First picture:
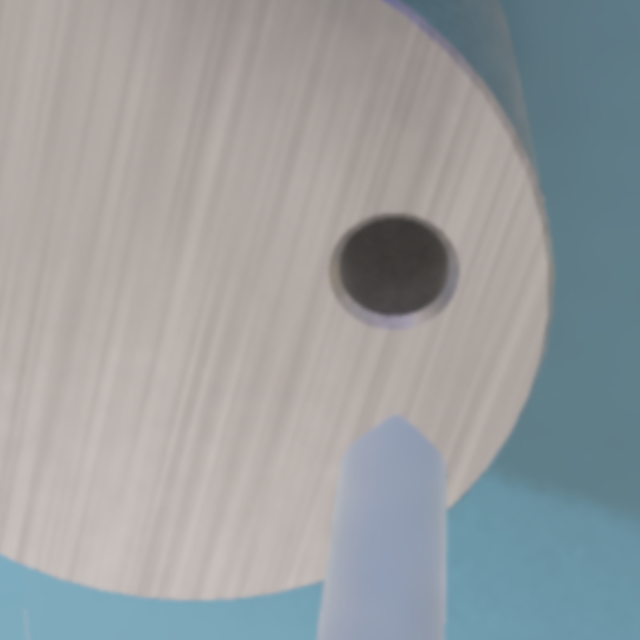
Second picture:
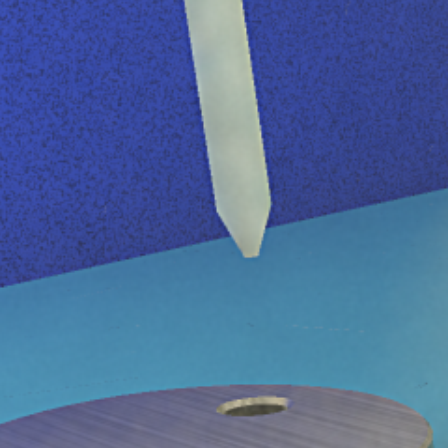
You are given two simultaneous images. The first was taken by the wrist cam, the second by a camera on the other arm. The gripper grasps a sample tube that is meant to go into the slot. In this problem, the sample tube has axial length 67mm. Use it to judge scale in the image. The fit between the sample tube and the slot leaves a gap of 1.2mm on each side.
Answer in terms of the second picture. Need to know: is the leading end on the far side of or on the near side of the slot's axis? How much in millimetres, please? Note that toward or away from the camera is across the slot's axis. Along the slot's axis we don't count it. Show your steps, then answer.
The second picture: leading end at (251, 256), slot at (255, 406)
The first picture: leading end at (396, 425), slot at (394, 272)
Let g be the gap along the axis, d the offset away from the second picture's camera, and s the offset to the right in the second picture
s ≈ 1.5 mm
In the second picture it looks 25.8 mm out along the axis: 0.97 g + 0.23 d = 25.8
In the first picture it looks 0.1 mm across the axis (right is positive): 0.76 d + 0.65 s = 0.1
Solving: g = 26.9 mm, d = -1.2 mm
Answer: 1.2 mm to the near side
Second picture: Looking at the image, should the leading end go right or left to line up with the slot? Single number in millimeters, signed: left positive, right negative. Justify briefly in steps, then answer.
Leading end at (251, 256), slot at (255, 406)
Gap along the axis ≈ 26.8 mm
Pushed straight in, it lands at (263, 407)
Its miss has a component of 8.5 px right
Scale that way ≈ 5.64 px/mm
Offset = 8.5 / 5.64 = 1.5 mm
Answer: 1.5
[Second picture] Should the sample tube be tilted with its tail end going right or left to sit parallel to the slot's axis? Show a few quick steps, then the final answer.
Leading end at (251, 256)
30 mm back along its center line: (224, 79)
If it were straight, that would be at (236, 78)
The difference has a component of 11.8 px left
At about 5.97 px/mm, that's 11.8 / 5.97 = 2.0 mm
Its tail end leans asin(2.0 / 30) = 4° that way, so its leading end points right
Answer: Right
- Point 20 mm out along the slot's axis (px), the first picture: (394, 370)
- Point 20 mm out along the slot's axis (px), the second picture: (245, 295)
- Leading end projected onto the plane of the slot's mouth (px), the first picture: (395, 288)
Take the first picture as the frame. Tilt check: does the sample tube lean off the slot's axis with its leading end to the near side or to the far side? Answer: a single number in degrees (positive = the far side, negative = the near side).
3
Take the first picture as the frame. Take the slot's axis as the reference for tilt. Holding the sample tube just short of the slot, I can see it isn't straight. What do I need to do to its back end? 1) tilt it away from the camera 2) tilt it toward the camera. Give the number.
1
